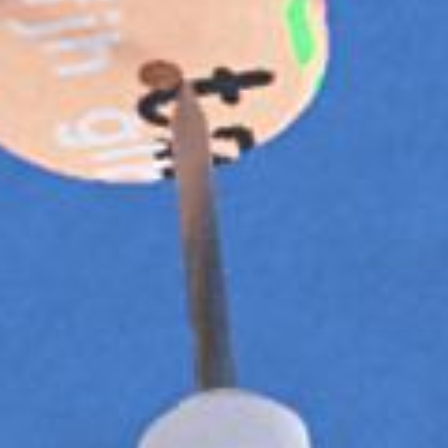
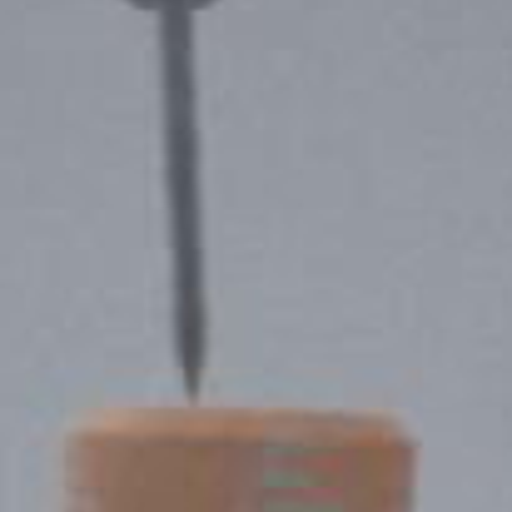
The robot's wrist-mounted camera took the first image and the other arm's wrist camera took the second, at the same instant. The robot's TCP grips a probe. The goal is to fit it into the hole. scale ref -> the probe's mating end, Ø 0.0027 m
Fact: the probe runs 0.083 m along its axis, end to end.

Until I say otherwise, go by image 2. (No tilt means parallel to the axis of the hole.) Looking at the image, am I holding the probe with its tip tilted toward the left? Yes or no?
No
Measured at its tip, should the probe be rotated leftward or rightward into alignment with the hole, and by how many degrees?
Leftward, 4°
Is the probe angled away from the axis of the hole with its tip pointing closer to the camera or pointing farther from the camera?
farther
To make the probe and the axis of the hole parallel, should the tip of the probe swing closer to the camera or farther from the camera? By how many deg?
3° closer
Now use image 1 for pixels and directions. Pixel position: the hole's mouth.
(159, 75)
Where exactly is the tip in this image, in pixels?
(184, 79)
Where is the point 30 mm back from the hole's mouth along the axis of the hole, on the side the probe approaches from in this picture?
(166, 445)
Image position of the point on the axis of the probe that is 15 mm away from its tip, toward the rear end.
(201, 244)
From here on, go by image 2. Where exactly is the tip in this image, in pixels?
(192, 402)
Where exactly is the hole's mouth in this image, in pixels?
(215, 413)
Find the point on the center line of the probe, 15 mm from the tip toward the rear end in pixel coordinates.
(183, 201)
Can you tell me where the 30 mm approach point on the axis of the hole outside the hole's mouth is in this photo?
(224, 3)
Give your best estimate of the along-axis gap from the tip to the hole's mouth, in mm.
0.8
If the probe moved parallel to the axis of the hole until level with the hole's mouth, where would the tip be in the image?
(192, 412)
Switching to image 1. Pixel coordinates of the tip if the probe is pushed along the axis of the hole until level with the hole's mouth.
(184, 71)
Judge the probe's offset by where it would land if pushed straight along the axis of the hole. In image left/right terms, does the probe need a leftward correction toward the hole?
Yes
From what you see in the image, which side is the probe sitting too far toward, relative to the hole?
The right
